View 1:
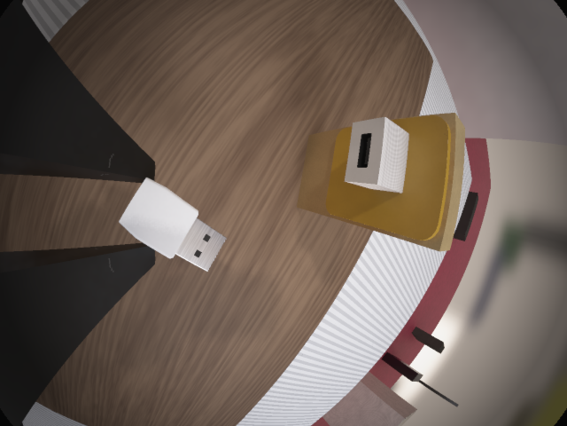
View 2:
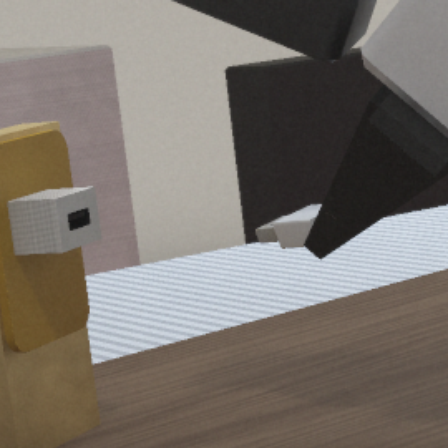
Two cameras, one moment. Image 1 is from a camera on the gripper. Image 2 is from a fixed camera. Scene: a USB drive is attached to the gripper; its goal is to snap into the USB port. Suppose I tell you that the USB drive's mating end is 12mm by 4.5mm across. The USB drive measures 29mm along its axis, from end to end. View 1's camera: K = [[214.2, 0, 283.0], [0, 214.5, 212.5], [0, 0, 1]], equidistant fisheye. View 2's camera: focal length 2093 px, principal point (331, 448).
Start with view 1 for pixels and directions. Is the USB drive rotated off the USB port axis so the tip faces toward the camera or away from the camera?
Away

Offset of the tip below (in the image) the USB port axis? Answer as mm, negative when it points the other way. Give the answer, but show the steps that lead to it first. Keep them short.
Tip at (214, 253), USB port at (364, 150)
Gap along the axis ≈ 41.8 mm
Pushed straight in, it lands at (322, 254)
Its miss has a component of 112.5 px down in the image
Scale that way ≈ 2.77 px/mm
Offset = 112.5 / 2.77 = 40.6 mm
Final answer: 40.6

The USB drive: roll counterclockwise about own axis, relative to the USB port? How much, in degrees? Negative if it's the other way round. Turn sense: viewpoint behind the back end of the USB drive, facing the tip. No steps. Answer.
10

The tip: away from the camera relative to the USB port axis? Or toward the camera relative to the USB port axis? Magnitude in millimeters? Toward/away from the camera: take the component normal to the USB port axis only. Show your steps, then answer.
View 1: tip at (214, 253), USB port at (364, 150)
View 2: tip at (271, 229), USB port at (79, 219)
Let g be the gap along the axis, d the offset away from view 1's camera, and s the offset downward in view 1
s ≈ 40.6 mm
In view 1 it looks 27.3 mm out along the axis: 0.7 g + 0.66 d - 0.27 s = 27.3
In view 2 it looks 6.2 mm across the axis (down is positive): 0.99 d - 0.17 s = 6.2
Solving: g = 42.2 mm, d = 13.2 mm
Final answer: 13.2 mm away

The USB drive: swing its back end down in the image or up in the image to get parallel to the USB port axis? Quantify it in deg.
29 degrees down

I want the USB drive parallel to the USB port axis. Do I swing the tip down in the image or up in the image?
Up
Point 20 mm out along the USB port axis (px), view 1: (319, 131)
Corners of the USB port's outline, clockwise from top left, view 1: (361, 134), (371, 132), (367, 167), (356, 167)
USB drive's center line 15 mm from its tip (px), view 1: (174, 228)
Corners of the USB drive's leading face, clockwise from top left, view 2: (254, 229), (284, 215), (289, 229), (259, 243)
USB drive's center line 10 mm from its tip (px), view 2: (291, 227)
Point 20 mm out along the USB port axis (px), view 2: (139, 215)
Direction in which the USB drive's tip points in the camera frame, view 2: [-0.60, -0.02, 0.80]
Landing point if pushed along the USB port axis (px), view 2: (149, 235)

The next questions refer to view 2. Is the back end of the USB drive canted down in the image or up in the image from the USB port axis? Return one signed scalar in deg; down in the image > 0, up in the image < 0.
-2

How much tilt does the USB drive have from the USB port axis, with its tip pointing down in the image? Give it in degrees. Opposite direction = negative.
2
